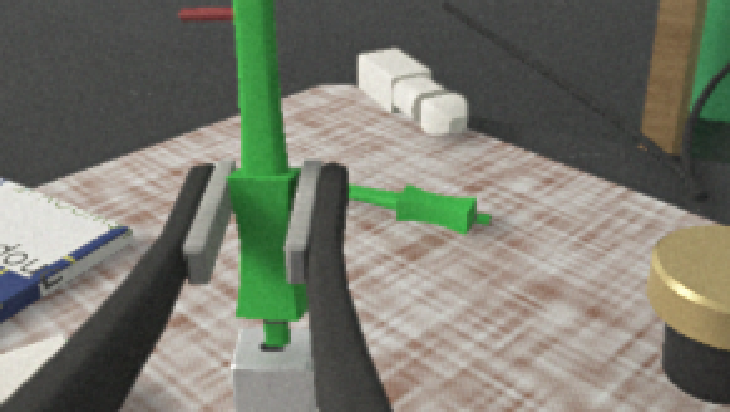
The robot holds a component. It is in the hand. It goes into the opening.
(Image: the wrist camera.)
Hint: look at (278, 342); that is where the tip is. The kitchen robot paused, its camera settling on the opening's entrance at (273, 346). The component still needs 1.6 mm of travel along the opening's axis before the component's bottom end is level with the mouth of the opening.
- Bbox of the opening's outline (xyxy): [259, 341, 287, 351]
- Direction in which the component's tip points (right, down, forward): [0.04, 0.98, 0.21]
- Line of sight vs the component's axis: 66.0°
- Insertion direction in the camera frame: [-0.02, 0.90, 0.44]
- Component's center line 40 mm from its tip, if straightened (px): (263, 67)
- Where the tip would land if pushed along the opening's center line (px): (278, 352)
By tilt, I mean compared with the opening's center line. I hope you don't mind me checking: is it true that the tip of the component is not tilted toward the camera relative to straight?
No
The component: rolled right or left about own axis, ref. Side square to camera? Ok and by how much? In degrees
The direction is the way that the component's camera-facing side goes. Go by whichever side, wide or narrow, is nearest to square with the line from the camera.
Hard to tell from this view: somewhere between 50.0° left and 15.0° left. A closer look or another angle would help.
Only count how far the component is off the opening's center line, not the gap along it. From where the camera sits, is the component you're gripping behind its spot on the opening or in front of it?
In front
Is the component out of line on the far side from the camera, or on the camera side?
On the camera side, 1.2 mm.
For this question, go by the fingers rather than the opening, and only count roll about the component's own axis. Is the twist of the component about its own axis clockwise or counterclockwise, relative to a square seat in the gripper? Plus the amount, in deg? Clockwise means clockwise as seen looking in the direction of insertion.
Can't tell exactly from this view: probably between 29.0° clockwise and 6.0° counterclockwise. A closer look or another angle would help.
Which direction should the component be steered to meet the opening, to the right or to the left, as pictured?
It should be steered to the left.
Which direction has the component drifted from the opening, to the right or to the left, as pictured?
It has drifted to the right.
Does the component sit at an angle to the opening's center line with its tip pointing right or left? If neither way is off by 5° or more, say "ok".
ok
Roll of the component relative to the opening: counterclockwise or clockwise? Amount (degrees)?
Unclear from this view: somewhere between 44.0° clockwise and 9.0° clockwise. I'd look again from closer, or from another side.
